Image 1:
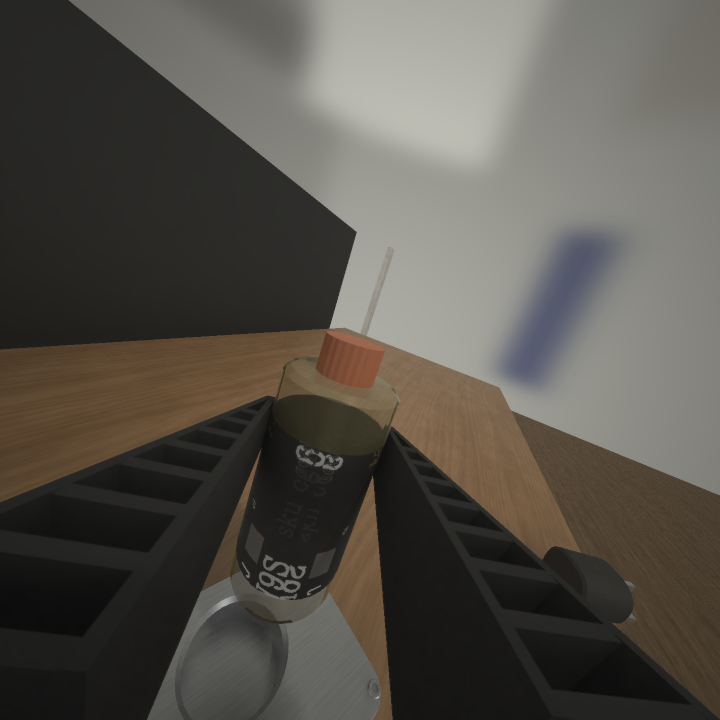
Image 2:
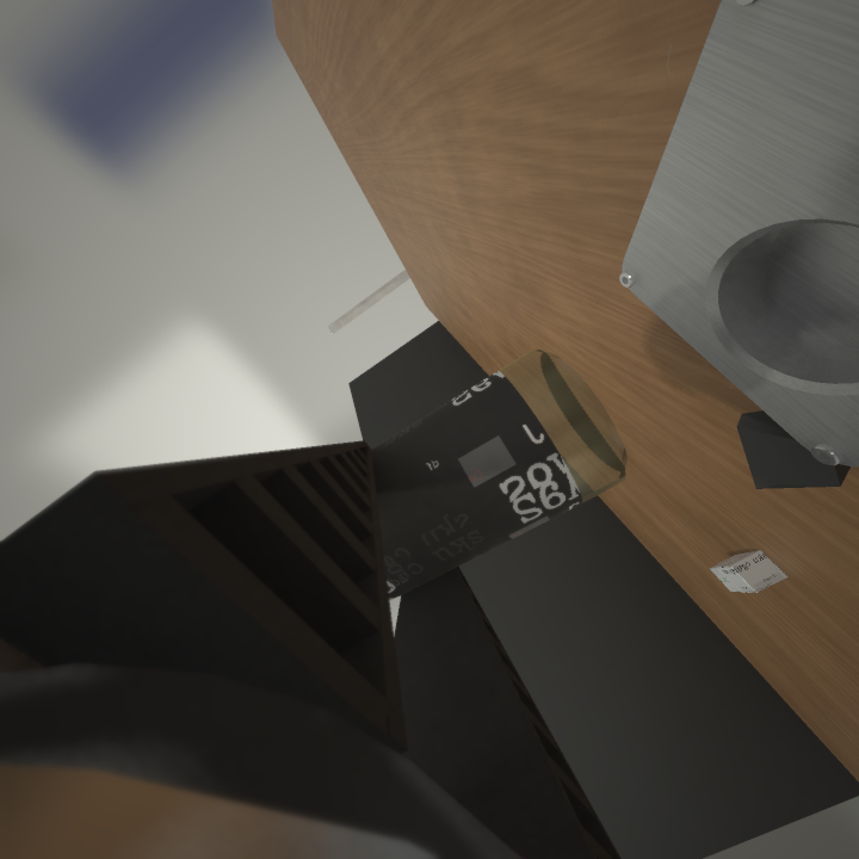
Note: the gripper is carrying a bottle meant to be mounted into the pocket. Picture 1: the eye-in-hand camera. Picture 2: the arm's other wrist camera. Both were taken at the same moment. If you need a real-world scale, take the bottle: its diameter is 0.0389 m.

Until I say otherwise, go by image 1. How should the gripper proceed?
Tilt the bottle's tail end 3.8° closer to the camera, pivoting on its leading end. Shift the bottle 8 mm left and 1 mm closer to the camera. Then guide it straight in.
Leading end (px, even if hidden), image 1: (283, 567)
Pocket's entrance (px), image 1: (236, 652)
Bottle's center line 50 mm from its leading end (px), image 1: (318, 456)
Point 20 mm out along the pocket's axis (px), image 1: (245, 622)
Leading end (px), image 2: (579, 411)
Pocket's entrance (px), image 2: (794, 316)
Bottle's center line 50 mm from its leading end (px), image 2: (414, 504)
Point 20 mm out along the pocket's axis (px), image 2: (715, 363)
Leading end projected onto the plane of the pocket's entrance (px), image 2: (784, 284)
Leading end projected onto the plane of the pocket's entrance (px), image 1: (256, 653)
